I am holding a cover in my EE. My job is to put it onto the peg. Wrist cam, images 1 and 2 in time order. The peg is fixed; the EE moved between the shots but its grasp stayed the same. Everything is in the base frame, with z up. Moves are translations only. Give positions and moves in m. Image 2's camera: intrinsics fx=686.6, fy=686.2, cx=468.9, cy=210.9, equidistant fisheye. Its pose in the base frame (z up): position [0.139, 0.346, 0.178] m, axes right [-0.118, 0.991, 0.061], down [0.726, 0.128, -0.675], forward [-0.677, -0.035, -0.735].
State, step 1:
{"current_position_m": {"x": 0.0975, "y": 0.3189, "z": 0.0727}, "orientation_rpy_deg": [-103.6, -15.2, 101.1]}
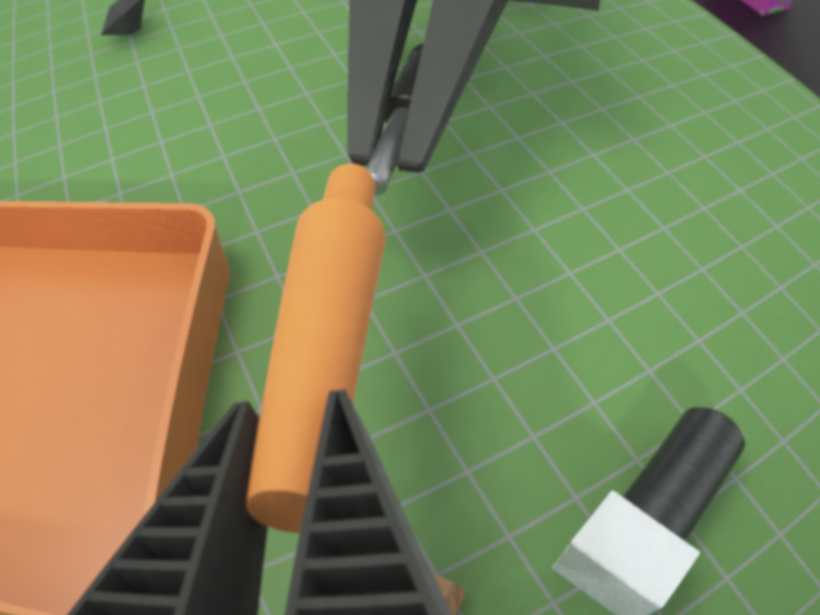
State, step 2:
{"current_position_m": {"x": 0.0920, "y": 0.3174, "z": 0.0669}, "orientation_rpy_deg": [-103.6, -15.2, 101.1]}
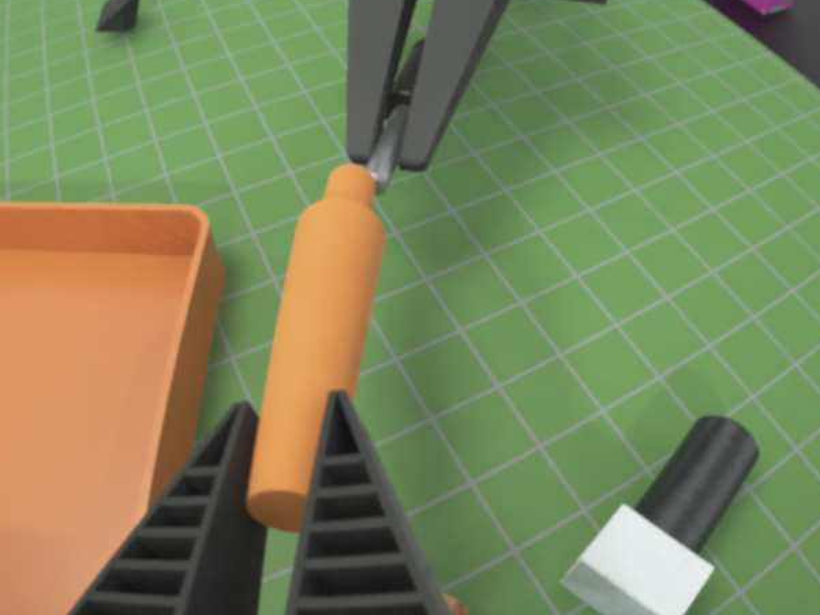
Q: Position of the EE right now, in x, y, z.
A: {"x": 0.0920, "y": 0.3174, "z": 0.0669}
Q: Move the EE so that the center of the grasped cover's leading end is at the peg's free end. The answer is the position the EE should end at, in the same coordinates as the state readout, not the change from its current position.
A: {"x": 0.0910, "y": 0.3227, "z": 0.0657}
